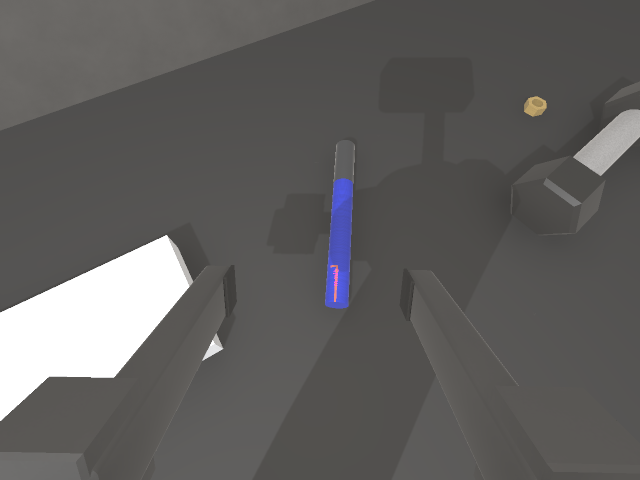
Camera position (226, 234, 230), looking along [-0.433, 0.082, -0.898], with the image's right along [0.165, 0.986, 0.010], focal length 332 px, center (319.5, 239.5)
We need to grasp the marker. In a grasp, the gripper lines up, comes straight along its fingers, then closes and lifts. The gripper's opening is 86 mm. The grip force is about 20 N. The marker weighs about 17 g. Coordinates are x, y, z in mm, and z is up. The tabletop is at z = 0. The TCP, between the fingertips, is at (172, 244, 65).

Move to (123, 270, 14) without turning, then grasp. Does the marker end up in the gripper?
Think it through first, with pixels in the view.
Open fingertips: (282, 237) and (400, 240)
Their height above the table: 14 mm
Way in: clear.
The fingers overlap it by 13 mm from their tips.
Width at the pads: 15 mm
Once gripped, the pads press on it head-on.
Weight: about 17 g
Center of mass: (341, 215)
The pads can hold that.
Answer: Yes.
